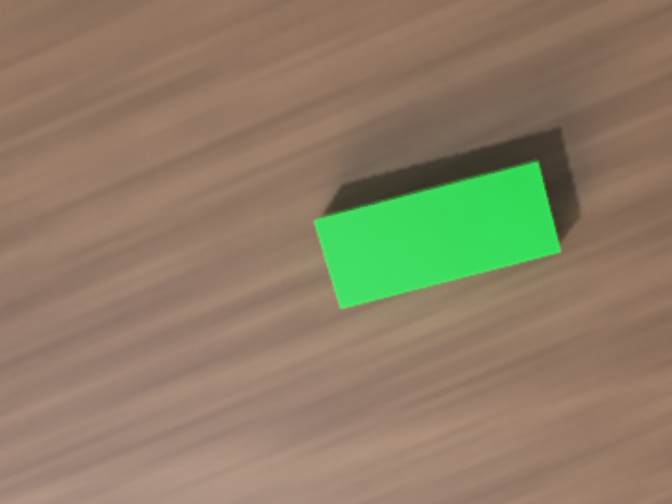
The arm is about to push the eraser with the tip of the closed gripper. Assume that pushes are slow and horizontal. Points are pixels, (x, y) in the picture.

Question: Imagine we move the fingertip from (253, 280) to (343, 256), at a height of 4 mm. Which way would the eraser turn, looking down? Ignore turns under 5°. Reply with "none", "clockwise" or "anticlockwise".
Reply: none

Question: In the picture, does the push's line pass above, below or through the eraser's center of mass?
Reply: Through it

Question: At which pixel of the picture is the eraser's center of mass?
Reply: (439, 233)
